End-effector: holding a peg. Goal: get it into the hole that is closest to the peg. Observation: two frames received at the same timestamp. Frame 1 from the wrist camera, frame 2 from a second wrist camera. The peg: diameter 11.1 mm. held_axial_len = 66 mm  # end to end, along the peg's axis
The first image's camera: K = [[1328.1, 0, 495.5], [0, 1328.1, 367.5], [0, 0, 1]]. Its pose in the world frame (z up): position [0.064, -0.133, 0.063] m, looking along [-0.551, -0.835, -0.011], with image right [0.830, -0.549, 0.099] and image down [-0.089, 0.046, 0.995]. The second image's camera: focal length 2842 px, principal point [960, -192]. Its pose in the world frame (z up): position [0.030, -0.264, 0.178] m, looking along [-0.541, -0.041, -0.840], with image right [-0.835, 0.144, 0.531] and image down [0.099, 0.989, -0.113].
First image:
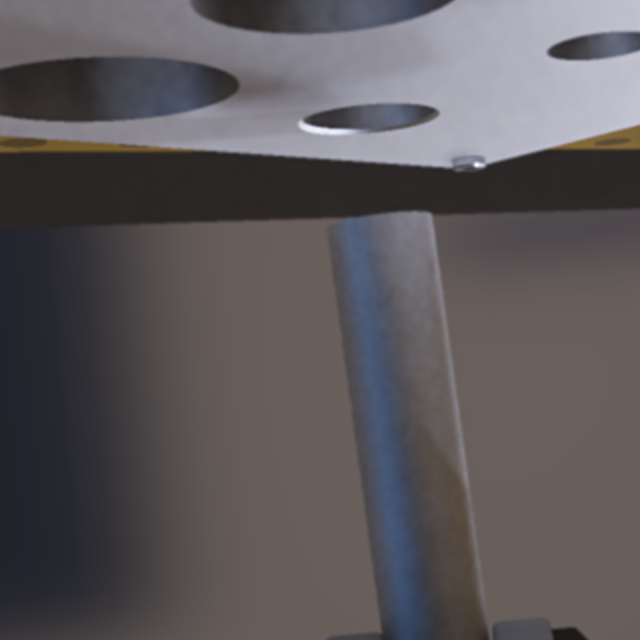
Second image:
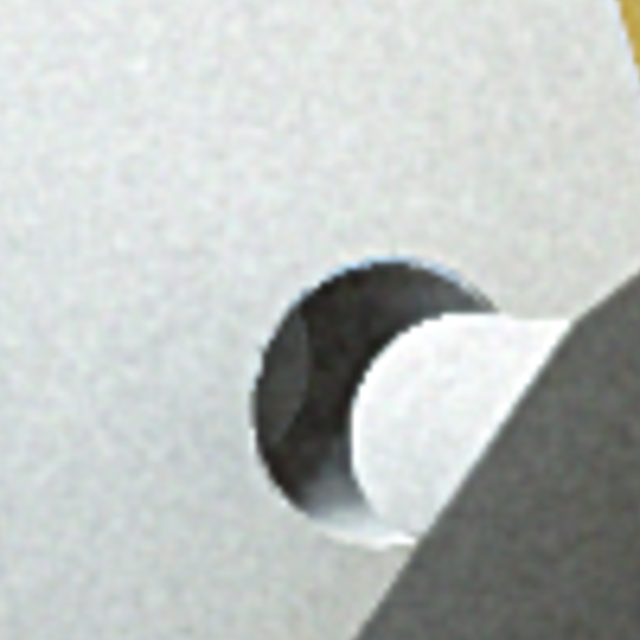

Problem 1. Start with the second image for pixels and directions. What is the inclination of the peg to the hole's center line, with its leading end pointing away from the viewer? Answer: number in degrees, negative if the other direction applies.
+2
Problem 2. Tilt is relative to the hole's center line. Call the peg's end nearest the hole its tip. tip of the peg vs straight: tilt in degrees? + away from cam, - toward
+2°
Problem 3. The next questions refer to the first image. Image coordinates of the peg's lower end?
[379, 221]
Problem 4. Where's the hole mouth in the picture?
[369, 119]
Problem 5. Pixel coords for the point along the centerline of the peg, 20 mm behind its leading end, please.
[404, 409]
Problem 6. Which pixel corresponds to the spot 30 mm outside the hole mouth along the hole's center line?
[397, 401]
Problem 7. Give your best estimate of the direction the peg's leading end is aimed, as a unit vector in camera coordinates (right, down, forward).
[-0.14, -0.99, 0.01]
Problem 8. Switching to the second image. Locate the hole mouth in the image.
[387, 399]
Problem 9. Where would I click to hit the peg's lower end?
[460, 430]
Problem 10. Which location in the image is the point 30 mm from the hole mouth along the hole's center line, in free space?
[636, 442]
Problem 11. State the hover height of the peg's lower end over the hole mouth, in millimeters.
11.0
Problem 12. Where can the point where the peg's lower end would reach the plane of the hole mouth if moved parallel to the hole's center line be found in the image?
[380, 415]
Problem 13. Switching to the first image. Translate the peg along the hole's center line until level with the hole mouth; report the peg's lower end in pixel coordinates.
[368, 117]
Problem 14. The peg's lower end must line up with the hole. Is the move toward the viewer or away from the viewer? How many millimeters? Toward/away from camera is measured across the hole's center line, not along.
0.9 mm away
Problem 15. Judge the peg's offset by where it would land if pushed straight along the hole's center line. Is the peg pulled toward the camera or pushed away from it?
pulled
